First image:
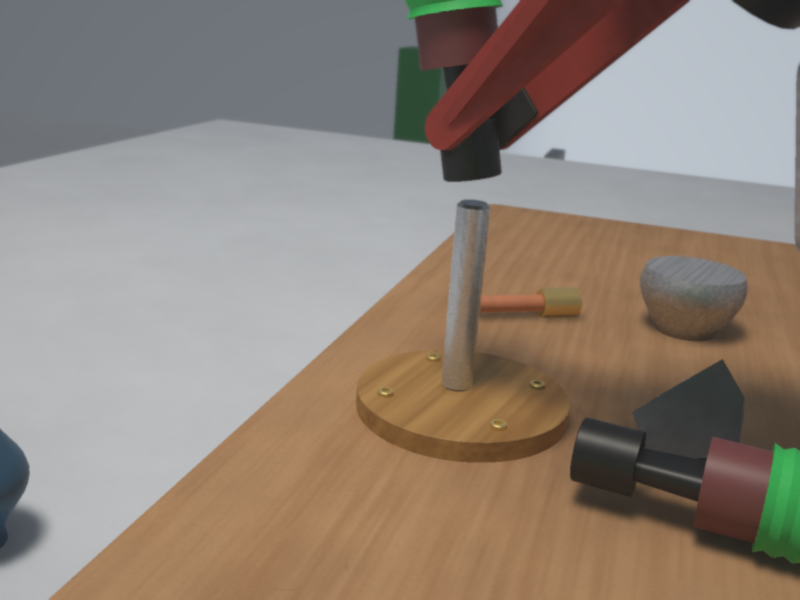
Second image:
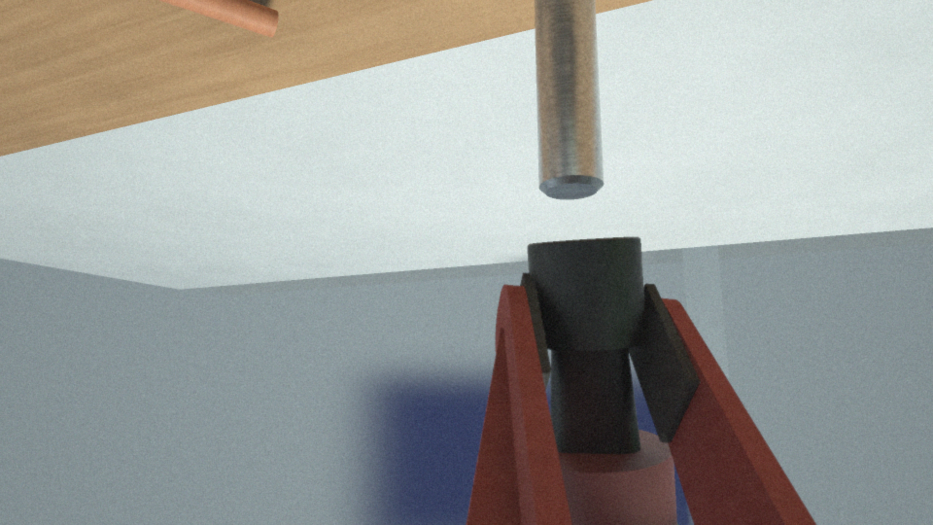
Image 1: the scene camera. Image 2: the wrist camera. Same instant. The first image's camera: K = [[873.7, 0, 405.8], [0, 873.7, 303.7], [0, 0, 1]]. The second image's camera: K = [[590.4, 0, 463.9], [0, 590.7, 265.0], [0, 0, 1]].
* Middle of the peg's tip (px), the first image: (473, 202)
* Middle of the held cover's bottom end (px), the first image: (472, 177)
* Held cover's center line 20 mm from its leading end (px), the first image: (464, 102)
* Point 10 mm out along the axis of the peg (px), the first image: (477, 166)
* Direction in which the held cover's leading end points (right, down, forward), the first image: [0.13, 0.96, 0.25]
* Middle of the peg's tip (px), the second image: (571, 192)
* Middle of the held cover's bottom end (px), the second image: (582, 240)
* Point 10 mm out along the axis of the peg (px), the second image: (573, 259)
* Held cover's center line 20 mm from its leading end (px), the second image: (590, 379)
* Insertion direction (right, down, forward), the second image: [0.00, -0.98, 0.20]
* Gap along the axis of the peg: 7.2 mm
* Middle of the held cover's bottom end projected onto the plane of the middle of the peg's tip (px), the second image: (580, 192)
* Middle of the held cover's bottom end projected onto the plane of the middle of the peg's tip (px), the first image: (470, 203)

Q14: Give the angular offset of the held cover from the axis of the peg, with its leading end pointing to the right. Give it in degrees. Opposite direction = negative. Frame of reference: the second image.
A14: -1

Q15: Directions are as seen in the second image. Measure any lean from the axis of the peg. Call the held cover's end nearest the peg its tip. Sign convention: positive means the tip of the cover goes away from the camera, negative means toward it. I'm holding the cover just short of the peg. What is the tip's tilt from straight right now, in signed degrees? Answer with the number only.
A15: -12

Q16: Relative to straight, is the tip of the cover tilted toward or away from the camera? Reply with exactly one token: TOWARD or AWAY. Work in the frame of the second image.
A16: TOWARD

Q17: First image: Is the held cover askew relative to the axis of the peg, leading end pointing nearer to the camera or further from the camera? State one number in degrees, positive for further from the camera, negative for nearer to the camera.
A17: -4
